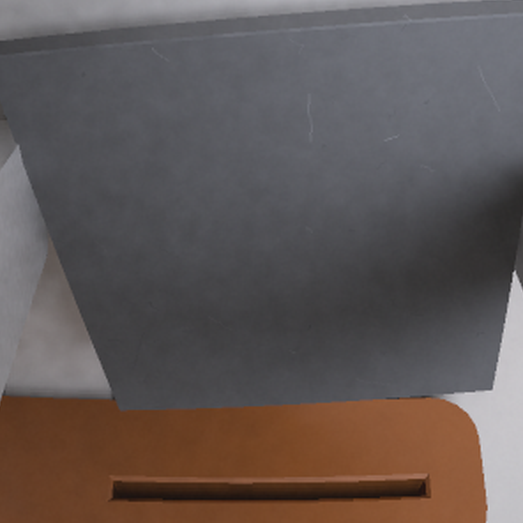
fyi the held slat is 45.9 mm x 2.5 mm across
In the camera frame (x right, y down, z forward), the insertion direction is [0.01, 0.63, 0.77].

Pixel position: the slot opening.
x=270, y=490
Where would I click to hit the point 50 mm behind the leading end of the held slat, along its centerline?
x=267, y=72
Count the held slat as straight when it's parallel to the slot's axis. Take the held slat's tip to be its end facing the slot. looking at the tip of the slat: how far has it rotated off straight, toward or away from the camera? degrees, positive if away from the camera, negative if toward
-7.1°
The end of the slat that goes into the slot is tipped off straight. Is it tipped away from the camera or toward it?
toward
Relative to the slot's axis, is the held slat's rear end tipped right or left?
left
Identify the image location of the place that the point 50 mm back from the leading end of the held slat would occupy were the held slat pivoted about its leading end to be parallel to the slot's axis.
x=343, y=131
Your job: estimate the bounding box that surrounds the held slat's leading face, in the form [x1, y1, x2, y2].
[120, 374, 492, 411]
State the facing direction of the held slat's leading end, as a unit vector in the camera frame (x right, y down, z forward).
[0.13, 0.73, 0.67]
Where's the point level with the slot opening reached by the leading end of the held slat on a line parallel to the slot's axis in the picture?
x=293, y=467
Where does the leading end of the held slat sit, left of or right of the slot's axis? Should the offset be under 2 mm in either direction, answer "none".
right
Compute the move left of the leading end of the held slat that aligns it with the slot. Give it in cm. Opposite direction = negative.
+0.3
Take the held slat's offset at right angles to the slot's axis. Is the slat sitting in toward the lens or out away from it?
out
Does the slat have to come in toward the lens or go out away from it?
in
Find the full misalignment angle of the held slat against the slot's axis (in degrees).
10.4 degrees
